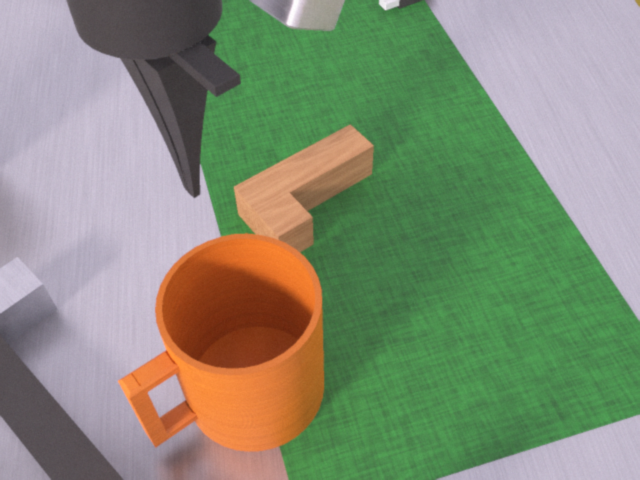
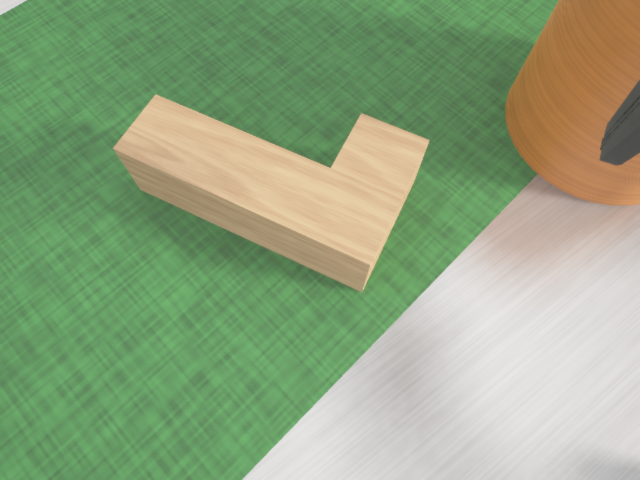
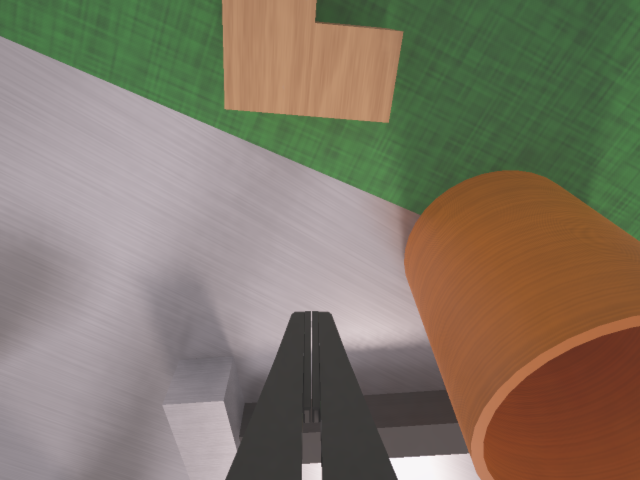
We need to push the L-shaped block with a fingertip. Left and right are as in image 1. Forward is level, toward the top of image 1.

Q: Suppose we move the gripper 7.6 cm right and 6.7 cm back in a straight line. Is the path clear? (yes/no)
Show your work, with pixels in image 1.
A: Path of the gripper's tip: [192, 192] to [317, 284]
Height above the table: 8.4 cm to 8.4 cm
After 5.5 cm, a finger hits the mug at [260, 235].
Answer: no
